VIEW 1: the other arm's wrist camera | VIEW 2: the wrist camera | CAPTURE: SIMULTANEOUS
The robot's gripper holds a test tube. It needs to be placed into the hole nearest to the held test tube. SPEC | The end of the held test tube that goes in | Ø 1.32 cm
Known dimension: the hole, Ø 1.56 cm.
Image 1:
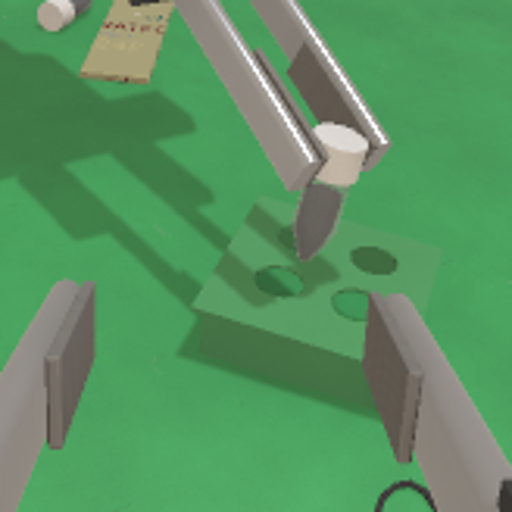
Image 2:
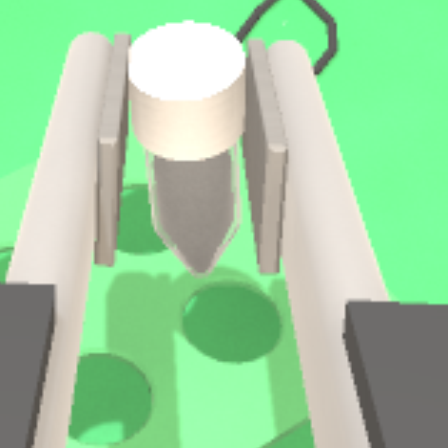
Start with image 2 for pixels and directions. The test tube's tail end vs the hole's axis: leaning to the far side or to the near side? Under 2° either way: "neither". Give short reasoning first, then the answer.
Bottom at (200, 269)
30 mm back along its center line: (189, 129)
If it were straight, that would be at (212, 134)
The difference has a component of 3.2 px to the far side
At about 5.21 px/mm, that's 3.2 / 5.21 = 0.6 mm
Its tail end leans asin(0.6 / 30) = 1° that way, so its bottom points to the near side
Final answer: neither

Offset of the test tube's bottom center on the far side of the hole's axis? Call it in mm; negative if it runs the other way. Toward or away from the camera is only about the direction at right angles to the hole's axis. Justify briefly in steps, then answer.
Image 2: bottom at (200, 269), hole at (232, 318)
Image 1: bottom at (303, 259), hole at (279, 279)
Let g be the gap along the axis, d the offset away from image 2's camera, and s the offset to the right in image 2
s ≈ -5.6 mm
In image 2 it looks 6.6 mm out along the axis: 0.59 g + 0.81 d + 0.02 s = 6.6
In image 1 it looks 7.2 mm out along the axis: 0.79 g - 0.49 d - 0.37 s = 7.2
Solving: g = 8.0 mm, d = 2.5 mm
Final answer: 2.5

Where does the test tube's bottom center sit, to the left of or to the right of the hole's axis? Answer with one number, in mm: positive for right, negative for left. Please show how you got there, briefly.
Bottom at (200, 269), hole at (232, 318)
Gap along the axis ≈ 8.0 mm
Pushed straight in, it lands at (198, 301)
Its miss has a component of 35.6 px left
Scale that way ≈ 6.37 px/mm
Offset = 35.6 / 6.37 = 5.6 mm
Final answer: -5.6
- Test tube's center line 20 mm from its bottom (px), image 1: (320, 204)
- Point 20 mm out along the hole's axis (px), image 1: (289, 226)
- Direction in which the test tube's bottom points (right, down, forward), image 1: [-0.17, 0.76, 0.63]
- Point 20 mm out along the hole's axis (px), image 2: (241, 236)
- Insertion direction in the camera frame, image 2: [0.01, 0.73, 0.68]
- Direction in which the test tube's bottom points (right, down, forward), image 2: [0.11, 0.75, 0.65]
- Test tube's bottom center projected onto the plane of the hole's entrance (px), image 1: (299, 280)

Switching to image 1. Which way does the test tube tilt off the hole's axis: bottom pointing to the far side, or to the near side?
Near side

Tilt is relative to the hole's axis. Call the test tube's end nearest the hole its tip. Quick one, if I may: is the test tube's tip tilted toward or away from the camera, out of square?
Toward
